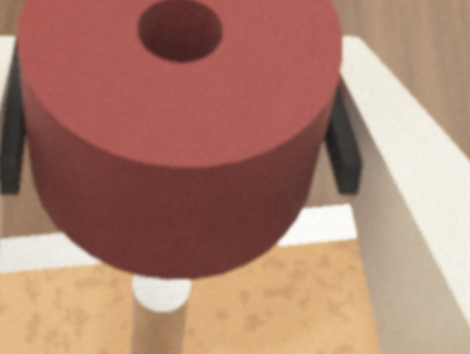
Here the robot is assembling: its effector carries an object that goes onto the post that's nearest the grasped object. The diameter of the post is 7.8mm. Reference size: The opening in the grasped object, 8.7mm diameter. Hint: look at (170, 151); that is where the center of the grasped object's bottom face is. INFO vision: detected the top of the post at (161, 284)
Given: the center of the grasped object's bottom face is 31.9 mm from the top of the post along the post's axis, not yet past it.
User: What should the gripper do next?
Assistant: It's lined up and straight, so guide it straight on.
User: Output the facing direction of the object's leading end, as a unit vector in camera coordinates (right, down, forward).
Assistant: [0.00, 0.69, 0.73]
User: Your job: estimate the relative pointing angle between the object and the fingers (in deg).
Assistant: 73°
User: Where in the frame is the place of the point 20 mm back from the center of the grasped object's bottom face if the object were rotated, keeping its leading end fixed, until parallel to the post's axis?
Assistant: (179, 39)
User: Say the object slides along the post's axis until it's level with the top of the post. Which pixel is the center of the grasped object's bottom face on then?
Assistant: (161, 284)
